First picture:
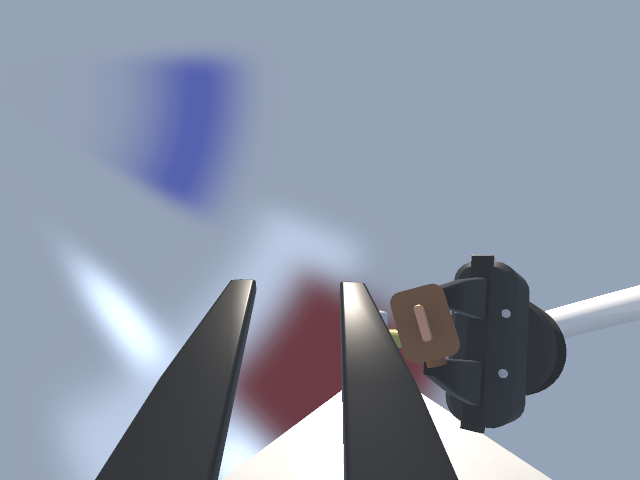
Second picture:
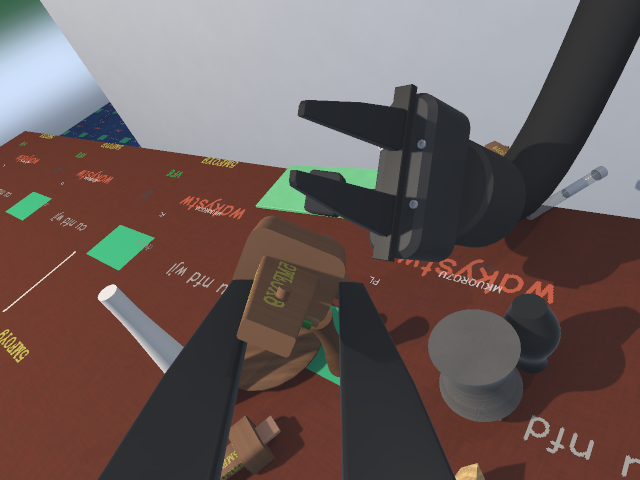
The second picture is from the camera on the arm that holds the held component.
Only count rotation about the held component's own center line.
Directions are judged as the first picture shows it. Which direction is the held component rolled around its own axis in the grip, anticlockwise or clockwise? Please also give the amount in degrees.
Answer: Anticlockwise, 21°
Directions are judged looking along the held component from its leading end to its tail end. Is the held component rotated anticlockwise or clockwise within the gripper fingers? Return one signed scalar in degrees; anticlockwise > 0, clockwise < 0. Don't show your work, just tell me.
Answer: 21
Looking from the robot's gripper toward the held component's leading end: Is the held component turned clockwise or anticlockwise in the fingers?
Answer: Clockwise
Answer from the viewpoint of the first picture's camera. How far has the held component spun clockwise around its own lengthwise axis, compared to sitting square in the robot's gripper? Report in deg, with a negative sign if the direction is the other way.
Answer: -21
